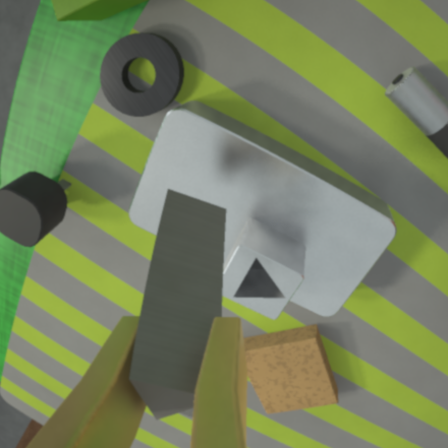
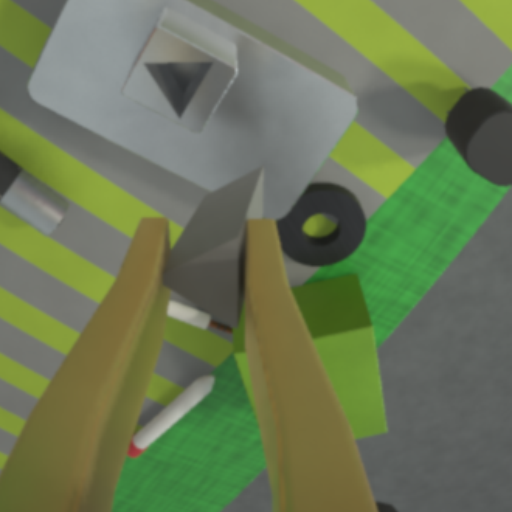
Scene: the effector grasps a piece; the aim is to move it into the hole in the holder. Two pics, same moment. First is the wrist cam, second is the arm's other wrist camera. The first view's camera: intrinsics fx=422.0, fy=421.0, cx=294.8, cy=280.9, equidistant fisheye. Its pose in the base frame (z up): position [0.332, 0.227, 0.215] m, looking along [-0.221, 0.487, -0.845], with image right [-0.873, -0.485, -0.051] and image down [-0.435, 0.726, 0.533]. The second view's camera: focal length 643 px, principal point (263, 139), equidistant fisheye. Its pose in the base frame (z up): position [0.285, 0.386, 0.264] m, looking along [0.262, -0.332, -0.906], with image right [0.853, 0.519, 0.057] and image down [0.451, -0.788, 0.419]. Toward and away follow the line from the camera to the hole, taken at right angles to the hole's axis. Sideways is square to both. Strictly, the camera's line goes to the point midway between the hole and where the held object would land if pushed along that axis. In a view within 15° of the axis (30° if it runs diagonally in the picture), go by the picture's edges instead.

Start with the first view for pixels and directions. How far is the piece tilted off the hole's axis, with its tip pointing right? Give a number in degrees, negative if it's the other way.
-13
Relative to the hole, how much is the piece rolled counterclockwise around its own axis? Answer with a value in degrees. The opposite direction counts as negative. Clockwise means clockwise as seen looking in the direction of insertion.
30
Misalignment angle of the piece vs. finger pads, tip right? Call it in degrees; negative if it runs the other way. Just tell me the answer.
-6
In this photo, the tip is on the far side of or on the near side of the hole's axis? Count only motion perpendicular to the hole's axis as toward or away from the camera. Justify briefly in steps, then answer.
The first view: tip at (191, 212), hole at (258, 284)
The second view: tip at (243, 197), hole at (178, 81)
Let g be the gap along the axis, d the offset away from the first view's camera, and s the offset to the right in the first view
s ≈ -34.2 mm
In the first view it looks -19.8 mm out along the axis: 0.55 g + 0.82 d + 0.15 s = -19.8
In the second view it looks 33.0 mm out along the axis: 0.34 g - 0.92 d - 0.21 s = 33.0
Solving: g = 9.8 mm, d = -24.4 mm
Answer: near side
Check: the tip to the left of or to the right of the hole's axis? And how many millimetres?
34.2 mm left
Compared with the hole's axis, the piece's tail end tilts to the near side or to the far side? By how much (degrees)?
10° to the far side
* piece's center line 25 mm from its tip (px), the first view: (183, 260)
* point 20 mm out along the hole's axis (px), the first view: (251, 313)
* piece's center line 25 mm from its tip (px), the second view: (234, 219)
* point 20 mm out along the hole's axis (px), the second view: (174, 105)
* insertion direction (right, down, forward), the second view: [-0.06, -0.42, 0.91]
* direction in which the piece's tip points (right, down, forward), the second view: [0.07, -0.17, 0.98]
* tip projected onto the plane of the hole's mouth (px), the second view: (242, 182)
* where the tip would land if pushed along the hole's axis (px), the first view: (198, 201)
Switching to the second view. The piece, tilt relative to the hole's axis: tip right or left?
right
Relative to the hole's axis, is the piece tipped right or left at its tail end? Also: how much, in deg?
8° left
